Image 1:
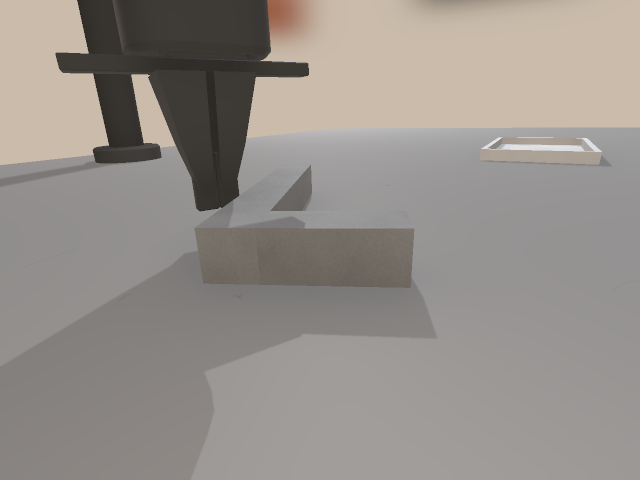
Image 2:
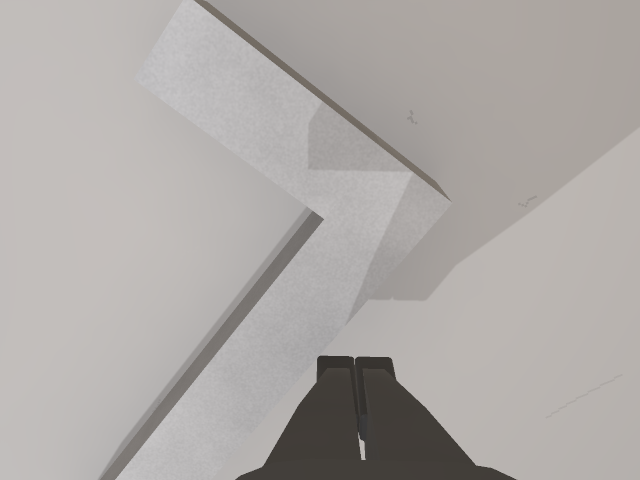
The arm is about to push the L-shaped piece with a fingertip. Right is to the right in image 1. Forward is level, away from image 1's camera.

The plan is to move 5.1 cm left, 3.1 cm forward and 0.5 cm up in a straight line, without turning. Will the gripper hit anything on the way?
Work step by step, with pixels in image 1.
Path of the gripper's tip: [218, 206] to [145, 188]
Height above the table: 1.6 cm to 2.0 cm
Nothing is in the way.
Answer: No
